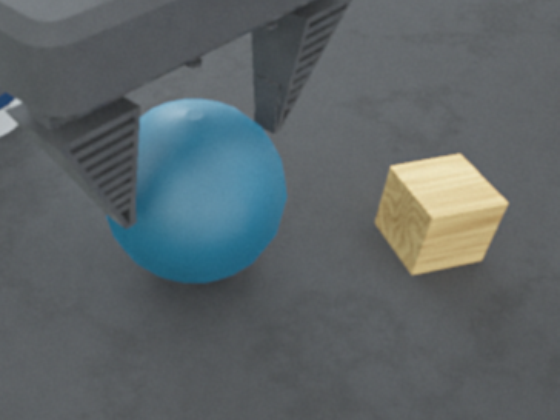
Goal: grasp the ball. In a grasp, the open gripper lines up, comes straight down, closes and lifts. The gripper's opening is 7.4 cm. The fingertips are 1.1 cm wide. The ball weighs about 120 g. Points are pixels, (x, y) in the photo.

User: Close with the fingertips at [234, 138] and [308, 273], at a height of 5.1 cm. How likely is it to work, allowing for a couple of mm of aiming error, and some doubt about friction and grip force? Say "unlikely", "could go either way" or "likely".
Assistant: unlikely
